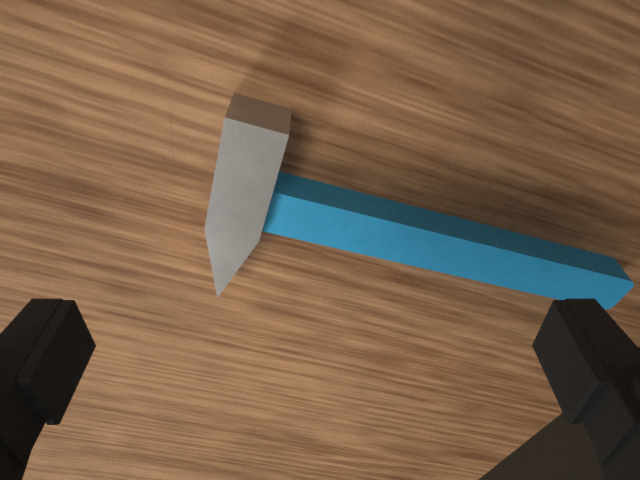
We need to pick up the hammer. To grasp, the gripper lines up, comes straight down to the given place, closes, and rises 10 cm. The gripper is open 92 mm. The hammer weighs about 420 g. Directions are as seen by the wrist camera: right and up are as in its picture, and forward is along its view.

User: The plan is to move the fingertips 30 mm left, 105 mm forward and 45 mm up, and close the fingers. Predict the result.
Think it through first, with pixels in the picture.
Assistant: Open fingertips: (142, 174) and (354, 174)
Their height above the table: 15 mm
Way in: clear.
The fingers overlap it by 10 mm from their tips.
Width at the pads: 29 mm
Once gripped, the pads press on it about 15° from head-on.
Weight: about 420 g
Center of mass: (269, 198), 16 mm horizontally from the middle of where it's gripped
The pads can hold that.
Answer: It's held firmly, and lifts cleanly.
